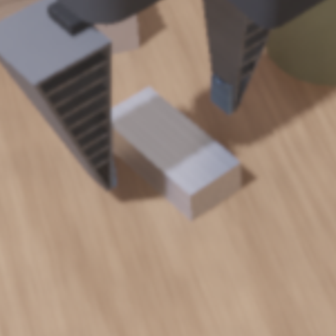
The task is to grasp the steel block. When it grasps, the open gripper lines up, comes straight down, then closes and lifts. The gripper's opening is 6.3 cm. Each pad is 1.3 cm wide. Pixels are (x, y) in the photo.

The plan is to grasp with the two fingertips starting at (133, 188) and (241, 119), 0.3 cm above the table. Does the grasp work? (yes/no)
yes
